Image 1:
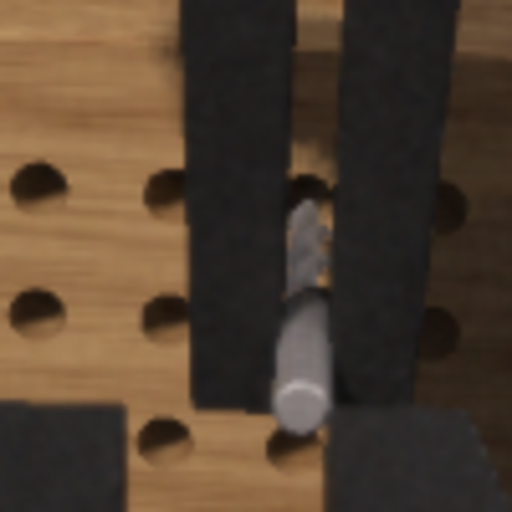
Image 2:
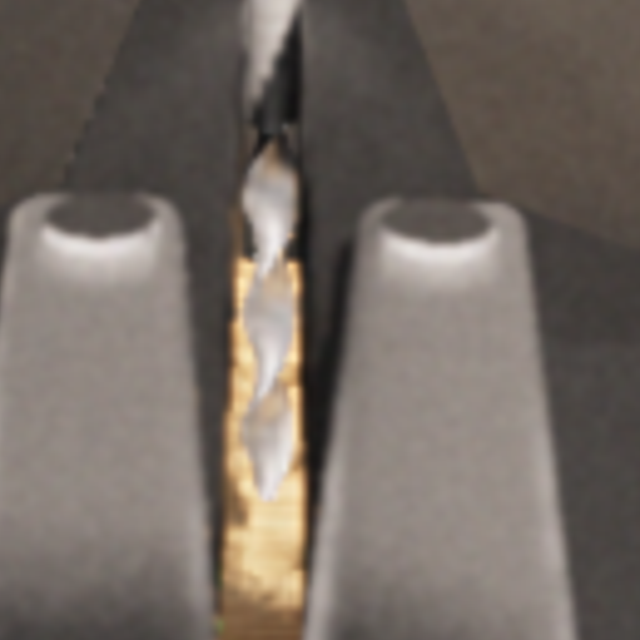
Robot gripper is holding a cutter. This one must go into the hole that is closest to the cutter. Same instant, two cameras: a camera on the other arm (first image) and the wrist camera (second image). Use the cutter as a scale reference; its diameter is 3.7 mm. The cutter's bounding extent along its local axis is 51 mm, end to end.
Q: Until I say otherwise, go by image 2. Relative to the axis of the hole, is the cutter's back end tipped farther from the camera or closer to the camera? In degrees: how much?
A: Closer, 4°

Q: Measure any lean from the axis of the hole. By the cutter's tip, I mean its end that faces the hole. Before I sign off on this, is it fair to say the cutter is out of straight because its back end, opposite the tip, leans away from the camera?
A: No

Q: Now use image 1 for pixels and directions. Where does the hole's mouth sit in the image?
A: (305, 202)

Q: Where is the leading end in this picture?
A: (310, 221)

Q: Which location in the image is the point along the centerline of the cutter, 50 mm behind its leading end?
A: (301, 405)

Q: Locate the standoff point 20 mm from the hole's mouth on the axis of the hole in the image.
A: (300, 279)

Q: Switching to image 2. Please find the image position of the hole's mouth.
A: (271, 554)

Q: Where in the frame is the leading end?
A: (265, 483)

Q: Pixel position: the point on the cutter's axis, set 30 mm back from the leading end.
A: (271, 93)

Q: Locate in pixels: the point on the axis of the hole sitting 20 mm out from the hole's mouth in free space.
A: (276, 296)

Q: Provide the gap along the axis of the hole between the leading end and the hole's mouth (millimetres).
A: 5.8 mm

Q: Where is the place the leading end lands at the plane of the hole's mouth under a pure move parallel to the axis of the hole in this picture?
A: (264, 555)

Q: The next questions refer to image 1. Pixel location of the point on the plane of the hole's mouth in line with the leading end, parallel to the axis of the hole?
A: (311, 200)

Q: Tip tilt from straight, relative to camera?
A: 4° away from the camera.

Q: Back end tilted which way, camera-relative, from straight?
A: Toward the camera.
